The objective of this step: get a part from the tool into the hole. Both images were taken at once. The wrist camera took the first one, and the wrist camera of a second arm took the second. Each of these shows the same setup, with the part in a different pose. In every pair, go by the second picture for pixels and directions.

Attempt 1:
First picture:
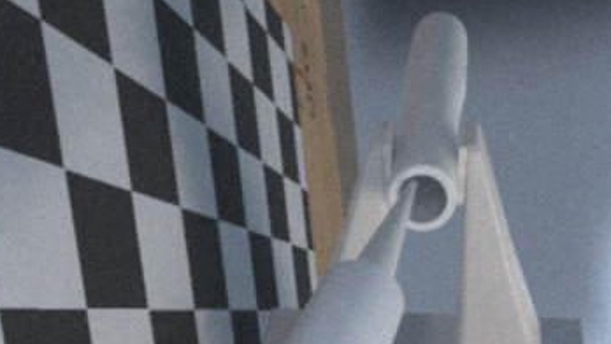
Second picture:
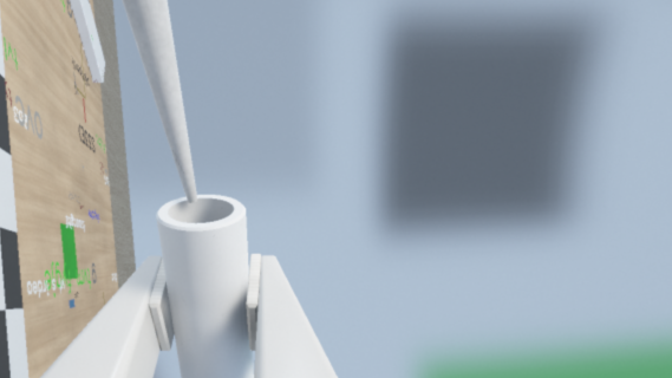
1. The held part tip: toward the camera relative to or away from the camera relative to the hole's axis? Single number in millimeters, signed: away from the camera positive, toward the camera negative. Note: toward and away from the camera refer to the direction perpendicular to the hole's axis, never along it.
+3.7
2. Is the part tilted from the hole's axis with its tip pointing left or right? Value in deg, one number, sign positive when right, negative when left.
+7
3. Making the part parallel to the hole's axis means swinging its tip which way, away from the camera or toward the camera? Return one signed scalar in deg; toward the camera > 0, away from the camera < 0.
-2
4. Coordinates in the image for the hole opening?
[201, 209]
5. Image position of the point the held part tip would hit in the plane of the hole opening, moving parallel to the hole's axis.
[192, 202]
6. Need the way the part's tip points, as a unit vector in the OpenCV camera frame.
[0.12, 0.84, 0.53]
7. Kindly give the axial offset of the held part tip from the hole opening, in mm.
0.3

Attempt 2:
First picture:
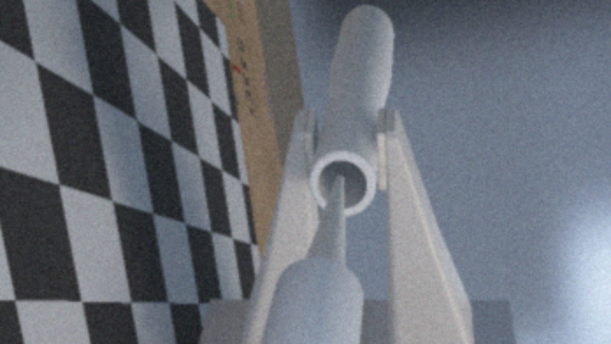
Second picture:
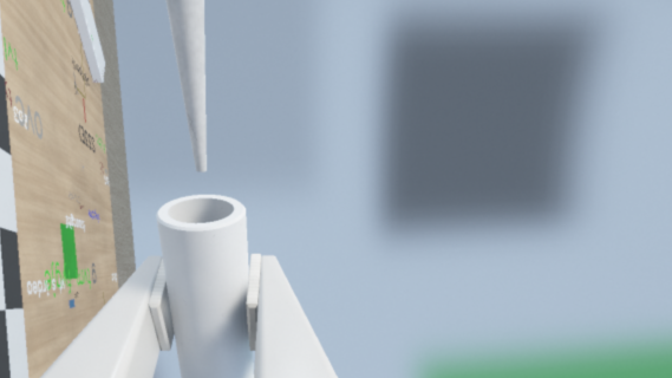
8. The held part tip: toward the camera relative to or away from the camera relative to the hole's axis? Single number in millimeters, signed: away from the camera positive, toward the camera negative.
+3.5
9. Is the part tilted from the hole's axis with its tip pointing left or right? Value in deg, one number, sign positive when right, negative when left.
0
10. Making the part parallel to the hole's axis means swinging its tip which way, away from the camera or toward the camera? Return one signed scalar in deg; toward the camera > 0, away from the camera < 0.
0
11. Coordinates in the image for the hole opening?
[201, 209]
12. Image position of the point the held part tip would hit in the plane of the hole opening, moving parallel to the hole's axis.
[204, 201]
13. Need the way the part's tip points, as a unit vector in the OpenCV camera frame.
[0.00, 0.84, 0.54]
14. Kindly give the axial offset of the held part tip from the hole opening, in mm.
5.6

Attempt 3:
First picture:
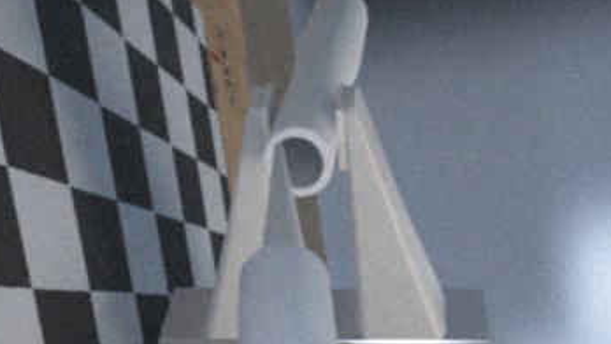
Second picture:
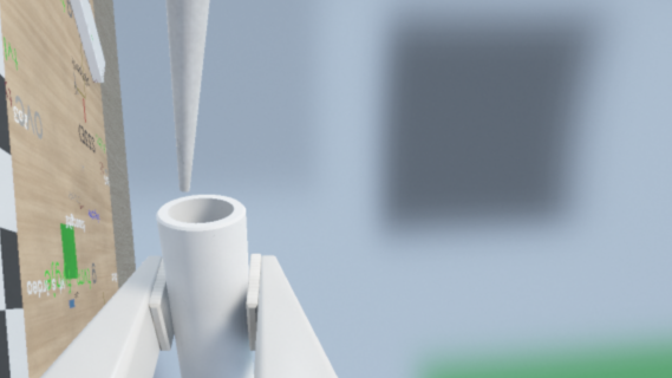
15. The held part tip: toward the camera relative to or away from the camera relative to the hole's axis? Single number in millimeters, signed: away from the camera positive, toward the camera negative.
+4.9
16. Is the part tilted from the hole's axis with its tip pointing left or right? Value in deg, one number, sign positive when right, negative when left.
-7
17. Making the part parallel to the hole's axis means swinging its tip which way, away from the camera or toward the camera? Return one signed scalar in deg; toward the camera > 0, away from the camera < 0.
+7
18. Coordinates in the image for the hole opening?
[201, 209]
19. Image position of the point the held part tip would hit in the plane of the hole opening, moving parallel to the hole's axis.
[185, 200]
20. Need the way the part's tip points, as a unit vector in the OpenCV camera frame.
[-0.14, 0.78, 0.61]
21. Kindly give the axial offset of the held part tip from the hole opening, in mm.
1.9

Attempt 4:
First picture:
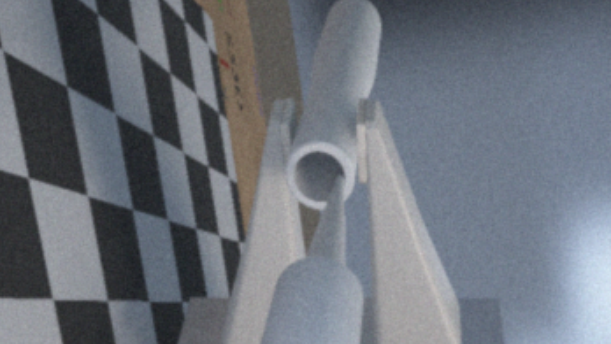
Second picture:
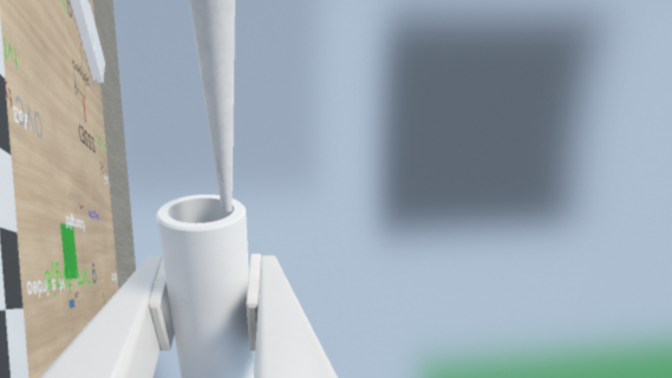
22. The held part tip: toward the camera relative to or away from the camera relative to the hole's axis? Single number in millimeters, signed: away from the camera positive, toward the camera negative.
-1.1
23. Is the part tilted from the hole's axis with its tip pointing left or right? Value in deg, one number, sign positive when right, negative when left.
0
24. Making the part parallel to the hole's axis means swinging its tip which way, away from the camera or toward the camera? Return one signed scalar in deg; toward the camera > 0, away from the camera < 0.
0
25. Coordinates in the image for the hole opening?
[201, 209]
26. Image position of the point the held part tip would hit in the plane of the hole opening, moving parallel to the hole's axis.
[226, 210]
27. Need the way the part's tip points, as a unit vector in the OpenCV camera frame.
[0.00, 0.84, 0.54]
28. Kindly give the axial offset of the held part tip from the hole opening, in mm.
0.1
